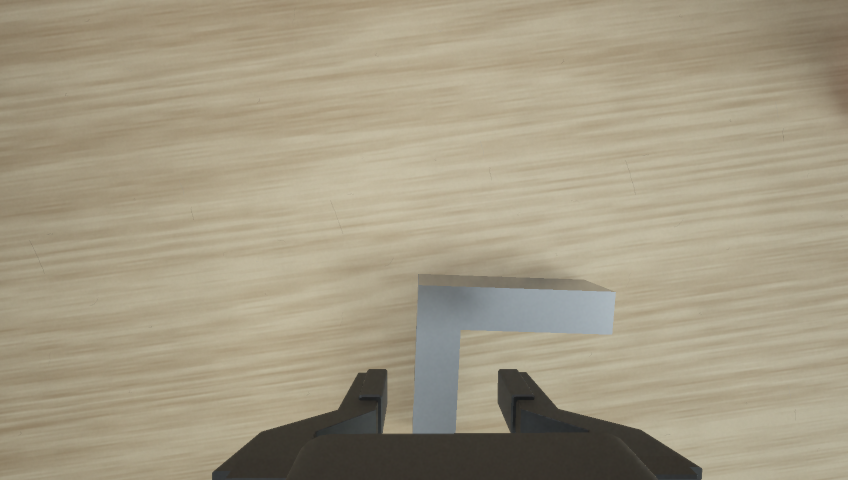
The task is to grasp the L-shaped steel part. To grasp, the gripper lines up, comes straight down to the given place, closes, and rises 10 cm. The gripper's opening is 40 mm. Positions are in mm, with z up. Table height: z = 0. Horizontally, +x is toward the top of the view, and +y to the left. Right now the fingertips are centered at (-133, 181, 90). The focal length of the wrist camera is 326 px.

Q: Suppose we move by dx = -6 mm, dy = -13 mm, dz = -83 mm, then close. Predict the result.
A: A finger hits the L-shaped steel part on the way in.

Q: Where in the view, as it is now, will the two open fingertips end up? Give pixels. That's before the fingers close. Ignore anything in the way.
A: (420, 325) and (484, 325)

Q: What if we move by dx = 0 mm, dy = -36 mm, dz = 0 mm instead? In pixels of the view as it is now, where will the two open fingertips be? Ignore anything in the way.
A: (485, 385) and (593, 385)

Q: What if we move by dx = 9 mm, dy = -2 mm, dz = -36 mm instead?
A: (399, 327) and (483, 327)
